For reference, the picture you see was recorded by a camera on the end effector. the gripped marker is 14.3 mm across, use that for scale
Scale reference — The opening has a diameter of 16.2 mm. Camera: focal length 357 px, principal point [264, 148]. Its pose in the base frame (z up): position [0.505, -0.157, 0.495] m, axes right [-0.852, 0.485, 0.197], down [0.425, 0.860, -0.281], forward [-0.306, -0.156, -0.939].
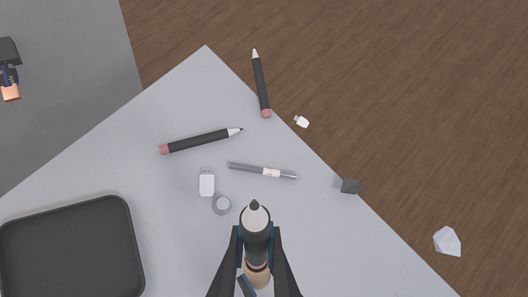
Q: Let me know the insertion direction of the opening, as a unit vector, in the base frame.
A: [0.01, 0.35, -0.94]
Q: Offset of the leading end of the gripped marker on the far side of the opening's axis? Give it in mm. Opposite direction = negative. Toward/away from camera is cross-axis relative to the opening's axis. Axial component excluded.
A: 0.5
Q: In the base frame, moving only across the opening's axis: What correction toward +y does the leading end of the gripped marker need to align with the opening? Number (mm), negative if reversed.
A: 0.5
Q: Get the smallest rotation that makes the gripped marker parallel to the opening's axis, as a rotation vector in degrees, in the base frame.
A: [5, -4, -2]
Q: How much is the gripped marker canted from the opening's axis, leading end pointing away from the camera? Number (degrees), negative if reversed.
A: 7.0
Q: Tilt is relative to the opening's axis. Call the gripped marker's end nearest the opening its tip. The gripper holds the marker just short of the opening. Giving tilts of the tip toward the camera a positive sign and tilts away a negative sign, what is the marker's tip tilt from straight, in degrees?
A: -7.0°
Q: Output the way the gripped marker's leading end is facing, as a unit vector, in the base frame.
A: [-0.07, 0.25, -0.96]
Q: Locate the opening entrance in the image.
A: [256, 260]
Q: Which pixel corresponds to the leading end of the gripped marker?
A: [256, 258]
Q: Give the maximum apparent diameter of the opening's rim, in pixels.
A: 23 px
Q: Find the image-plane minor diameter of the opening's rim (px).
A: 23 px
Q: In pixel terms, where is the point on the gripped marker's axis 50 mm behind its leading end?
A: [255, 242]
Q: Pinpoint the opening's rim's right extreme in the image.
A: [268, 260]
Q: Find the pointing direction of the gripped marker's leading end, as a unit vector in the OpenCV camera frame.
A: [-0.01, 0.46, 0.89]
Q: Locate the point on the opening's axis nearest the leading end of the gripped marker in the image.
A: [256, 259]
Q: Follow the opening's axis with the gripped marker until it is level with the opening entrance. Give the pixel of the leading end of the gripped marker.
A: [256, 259]
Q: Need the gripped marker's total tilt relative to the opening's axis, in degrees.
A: 7.1 deg
